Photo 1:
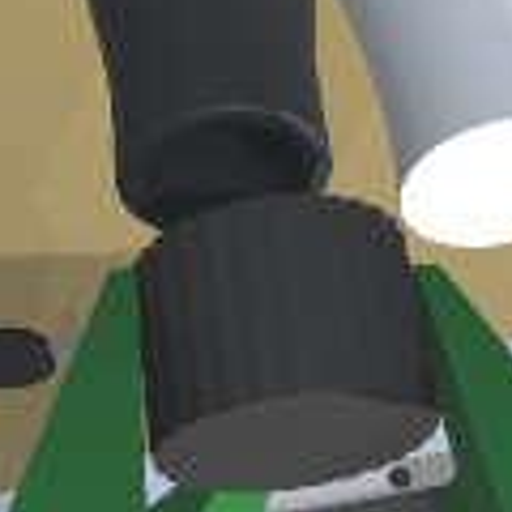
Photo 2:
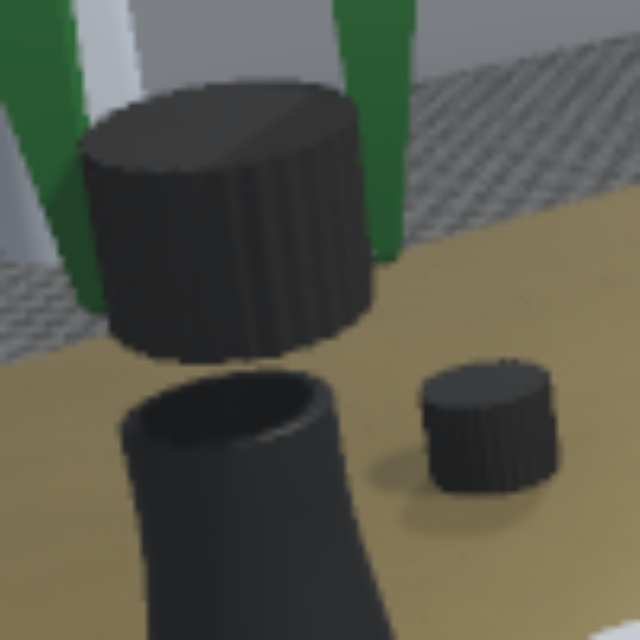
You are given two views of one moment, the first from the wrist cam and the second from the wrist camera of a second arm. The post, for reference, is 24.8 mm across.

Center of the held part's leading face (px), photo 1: [268, 262]
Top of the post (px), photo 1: [224, 179]
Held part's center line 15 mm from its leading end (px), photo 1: [288, 388]
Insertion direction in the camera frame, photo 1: [-0.04, -0.74, 0.67]
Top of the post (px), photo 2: [225, 406]
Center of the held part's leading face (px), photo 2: [241, 305]
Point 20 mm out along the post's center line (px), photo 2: [195, 236]
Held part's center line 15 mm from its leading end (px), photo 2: [224, 178]
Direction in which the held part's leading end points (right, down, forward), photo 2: [0.09, 0.88, 0.47]
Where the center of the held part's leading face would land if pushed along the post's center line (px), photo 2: [258, 401]
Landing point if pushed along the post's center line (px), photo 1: [257, 178]
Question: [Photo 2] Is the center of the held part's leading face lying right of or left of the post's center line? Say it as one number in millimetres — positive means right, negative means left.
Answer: 4
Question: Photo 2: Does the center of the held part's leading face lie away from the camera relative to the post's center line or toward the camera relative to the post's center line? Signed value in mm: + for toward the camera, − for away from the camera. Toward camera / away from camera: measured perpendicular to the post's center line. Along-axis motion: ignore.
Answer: 1
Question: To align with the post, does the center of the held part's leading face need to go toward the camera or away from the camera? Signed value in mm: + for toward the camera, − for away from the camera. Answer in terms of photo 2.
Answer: -1
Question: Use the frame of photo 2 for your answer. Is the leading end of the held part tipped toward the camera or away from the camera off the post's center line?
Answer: Away
